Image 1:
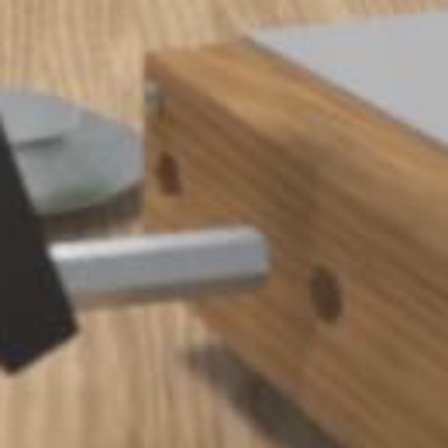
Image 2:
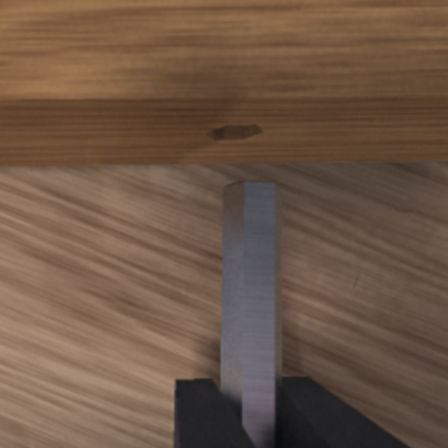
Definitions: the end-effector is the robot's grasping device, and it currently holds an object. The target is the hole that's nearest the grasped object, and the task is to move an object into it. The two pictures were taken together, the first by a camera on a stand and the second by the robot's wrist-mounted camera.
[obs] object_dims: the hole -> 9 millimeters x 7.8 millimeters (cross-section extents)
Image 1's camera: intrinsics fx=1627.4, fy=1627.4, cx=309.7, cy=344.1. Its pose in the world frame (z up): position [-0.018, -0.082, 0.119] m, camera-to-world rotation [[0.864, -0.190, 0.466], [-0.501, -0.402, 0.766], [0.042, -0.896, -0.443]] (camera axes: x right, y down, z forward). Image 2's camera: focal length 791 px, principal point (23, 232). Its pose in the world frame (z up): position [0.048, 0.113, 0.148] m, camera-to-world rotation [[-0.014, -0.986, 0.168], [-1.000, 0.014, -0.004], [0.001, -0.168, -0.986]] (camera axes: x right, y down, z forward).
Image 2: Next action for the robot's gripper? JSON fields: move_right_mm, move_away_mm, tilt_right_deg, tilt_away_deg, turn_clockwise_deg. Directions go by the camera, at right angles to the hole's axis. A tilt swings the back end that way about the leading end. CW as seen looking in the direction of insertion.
{"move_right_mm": -2.1, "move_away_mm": 6.7, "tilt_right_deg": 4, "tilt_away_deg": 4, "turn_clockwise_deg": 1}
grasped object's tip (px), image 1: (259, 258)
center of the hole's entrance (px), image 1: (325, 295)
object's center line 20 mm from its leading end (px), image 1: (105, 275)
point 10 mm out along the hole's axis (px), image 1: (257, 309)
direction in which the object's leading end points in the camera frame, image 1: [0.90, -0.12, 0.42]
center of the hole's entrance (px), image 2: (234, 132)
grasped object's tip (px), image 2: (252, 186)
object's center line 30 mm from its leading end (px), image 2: (250, 403)
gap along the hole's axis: 9.9 mm
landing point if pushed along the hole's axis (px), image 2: (248, 118)
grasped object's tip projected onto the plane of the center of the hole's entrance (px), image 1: (328, 245)
